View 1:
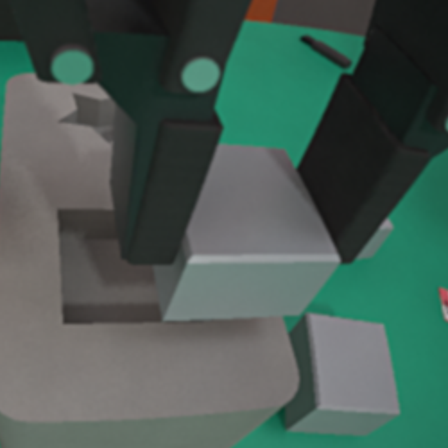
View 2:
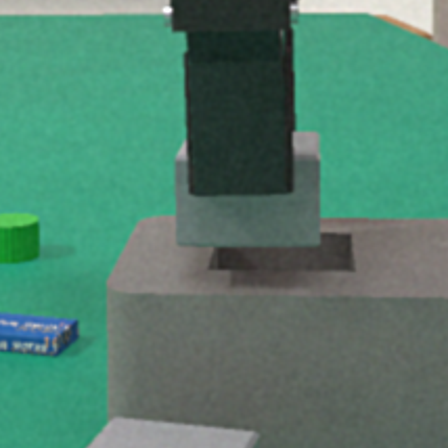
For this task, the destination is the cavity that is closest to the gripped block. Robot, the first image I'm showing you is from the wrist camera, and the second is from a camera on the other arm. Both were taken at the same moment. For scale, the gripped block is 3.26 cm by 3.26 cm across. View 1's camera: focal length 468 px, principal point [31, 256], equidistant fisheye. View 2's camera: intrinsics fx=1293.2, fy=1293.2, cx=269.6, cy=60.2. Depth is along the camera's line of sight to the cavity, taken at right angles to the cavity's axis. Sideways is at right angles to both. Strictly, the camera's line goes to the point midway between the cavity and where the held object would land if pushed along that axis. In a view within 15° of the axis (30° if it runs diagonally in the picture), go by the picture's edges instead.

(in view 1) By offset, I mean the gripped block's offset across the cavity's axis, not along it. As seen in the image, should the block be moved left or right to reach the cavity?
Left
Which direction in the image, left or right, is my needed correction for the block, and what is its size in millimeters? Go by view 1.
Left, 19.3 mm
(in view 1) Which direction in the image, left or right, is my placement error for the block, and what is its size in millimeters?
Right, 19.3 mm
